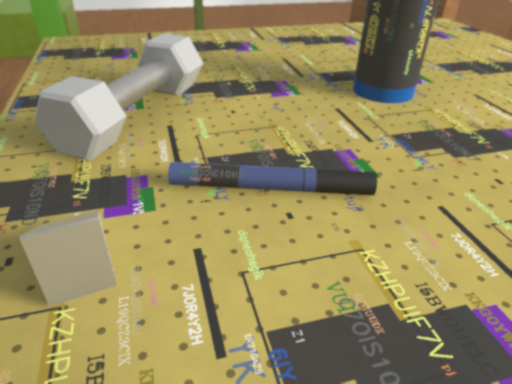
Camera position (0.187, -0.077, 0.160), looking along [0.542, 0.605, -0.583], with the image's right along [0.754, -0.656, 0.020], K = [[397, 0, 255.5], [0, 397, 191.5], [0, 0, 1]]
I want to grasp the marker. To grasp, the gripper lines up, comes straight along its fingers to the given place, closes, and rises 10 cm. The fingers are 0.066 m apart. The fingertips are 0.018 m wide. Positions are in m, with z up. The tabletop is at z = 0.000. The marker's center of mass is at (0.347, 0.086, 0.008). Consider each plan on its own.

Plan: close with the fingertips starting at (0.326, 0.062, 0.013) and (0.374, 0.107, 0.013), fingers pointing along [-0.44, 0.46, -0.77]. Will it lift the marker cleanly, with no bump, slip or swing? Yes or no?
Yes

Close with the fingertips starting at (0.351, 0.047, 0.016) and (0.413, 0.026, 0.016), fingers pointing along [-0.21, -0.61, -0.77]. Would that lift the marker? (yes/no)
no
